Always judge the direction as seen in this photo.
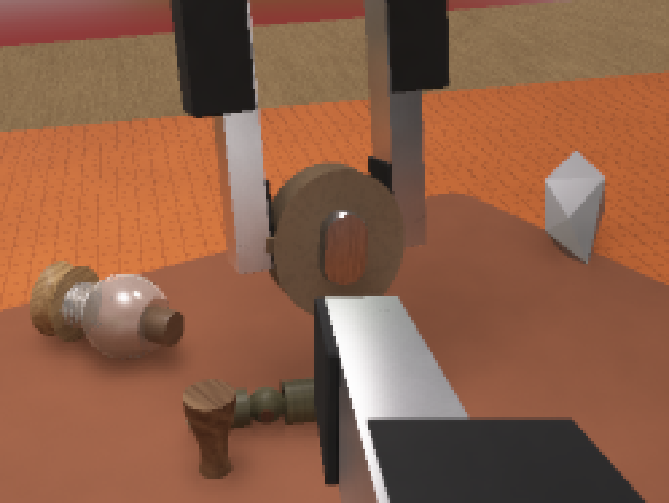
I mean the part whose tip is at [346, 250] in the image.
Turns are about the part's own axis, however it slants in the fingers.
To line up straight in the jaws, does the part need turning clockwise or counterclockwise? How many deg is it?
7° counterclockwise
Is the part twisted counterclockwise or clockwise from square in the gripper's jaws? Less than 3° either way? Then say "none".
Clockwise
